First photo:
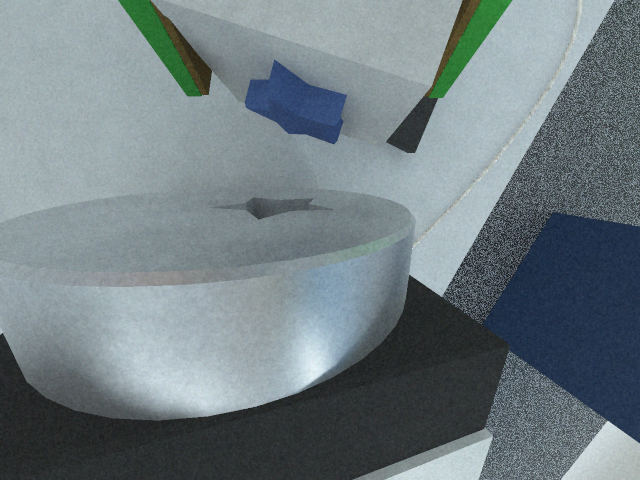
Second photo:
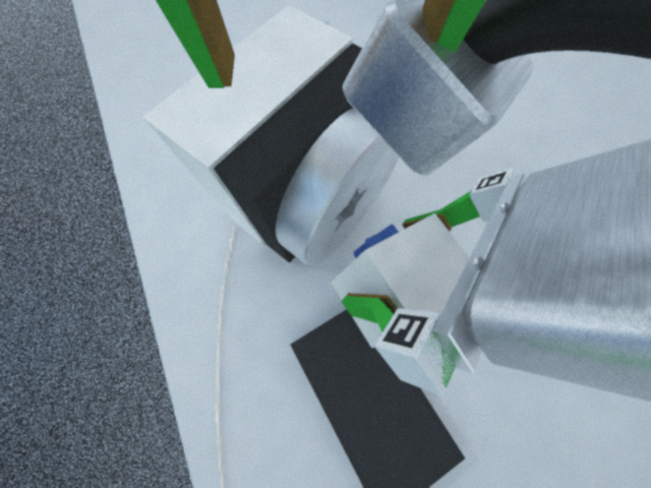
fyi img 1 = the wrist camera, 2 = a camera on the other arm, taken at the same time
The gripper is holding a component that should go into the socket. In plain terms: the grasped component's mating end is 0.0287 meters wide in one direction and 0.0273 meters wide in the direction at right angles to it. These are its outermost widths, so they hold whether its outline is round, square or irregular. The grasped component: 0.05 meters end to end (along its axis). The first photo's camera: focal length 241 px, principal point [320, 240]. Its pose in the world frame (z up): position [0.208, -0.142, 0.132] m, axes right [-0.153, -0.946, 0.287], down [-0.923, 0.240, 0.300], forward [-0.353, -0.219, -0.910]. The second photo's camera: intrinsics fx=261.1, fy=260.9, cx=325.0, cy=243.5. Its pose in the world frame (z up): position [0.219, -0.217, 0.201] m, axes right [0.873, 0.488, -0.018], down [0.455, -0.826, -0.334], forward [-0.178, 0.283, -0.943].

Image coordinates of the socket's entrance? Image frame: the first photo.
[275, 205]
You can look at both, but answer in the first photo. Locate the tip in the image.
[294, 123]
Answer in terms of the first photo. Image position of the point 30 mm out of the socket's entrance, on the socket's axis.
[269, 91]
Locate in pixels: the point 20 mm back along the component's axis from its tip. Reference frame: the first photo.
[316, 48]
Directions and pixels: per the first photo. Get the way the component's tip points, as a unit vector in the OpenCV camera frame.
[-0.30, 0.94, 0.14]
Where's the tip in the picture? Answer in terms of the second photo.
[373, 238]
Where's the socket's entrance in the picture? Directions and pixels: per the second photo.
[349, 208]
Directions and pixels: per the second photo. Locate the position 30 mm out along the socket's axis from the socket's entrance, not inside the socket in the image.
[390, 237]
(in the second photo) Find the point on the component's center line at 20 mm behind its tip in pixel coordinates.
[394, 267]
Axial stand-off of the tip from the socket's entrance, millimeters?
22.5 mm
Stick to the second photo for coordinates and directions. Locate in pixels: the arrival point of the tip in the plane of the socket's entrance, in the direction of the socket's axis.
[343, 216]
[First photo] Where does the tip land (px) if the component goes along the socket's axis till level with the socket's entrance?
[296, 204]
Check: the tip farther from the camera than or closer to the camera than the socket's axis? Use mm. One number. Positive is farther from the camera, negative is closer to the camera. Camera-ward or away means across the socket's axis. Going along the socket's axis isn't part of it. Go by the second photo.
-2.7
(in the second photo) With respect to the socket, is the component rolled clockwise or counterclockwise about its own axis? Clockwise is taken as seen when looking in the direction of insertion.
Clockwise
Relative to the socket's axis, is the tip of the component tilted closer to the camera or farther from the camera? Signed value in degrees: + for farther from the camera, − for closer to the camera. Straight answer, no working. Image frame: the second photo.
4
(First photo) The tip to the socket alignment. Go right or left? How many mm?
6.4 mm left
